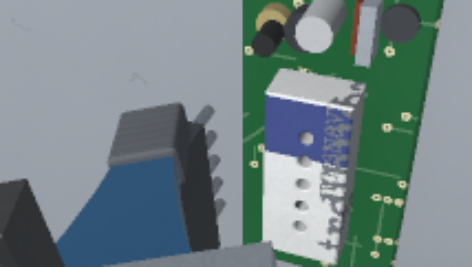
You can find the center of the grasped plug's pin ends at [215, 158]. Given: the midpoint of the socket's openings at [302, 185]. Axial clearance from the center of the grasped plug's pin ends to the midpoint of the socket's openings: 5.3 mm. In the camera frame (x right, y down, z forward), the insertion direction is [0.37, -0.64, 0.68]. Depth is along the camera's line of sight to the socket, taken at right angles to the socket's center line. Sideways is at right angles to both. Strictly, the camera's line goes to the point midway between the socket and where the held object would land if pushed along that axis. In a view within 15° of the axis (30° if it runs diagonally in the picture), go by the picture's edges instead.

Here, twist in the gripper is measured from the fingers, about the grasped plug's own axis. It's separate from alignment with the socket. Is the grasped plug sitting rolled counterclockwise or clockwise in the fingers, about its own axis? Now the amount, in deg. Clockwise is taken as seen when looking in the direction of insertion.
Clockwise, 9°
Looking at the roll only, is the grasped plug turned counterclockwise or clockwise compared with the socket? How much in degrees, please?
Counterclockwise, 4°
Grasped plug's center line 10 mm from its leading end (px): [191, 193]
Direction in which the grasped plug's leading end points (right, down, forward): [0.40, -0.66, 0.64]
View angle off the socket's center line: 41°
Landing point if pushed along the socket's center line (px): [226, 142]
